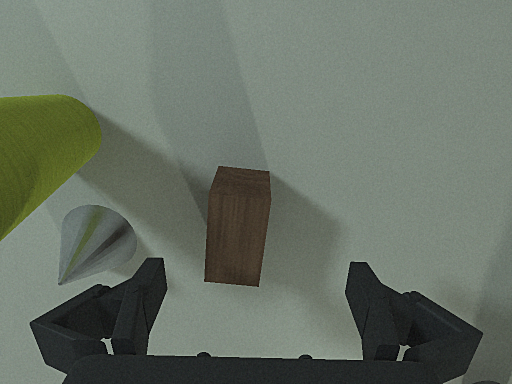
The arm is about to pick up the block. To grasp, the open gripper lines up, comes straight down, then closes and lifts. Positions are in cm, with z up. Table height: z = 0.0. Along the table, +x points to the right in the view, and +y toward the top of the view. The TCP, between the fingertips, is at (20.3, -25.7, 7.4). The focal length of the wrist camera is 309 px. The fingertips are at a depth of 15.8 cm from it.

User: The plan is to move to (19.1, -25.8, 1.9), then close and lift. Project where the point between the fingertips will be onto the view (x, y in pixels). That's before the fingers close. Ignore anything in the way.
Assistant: (239, 222)

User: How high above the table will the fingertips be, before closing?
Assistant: 1.9 cm

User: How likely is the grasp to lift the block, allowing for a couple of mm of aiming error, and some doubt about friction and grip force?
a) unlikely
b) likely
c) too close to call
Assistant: b
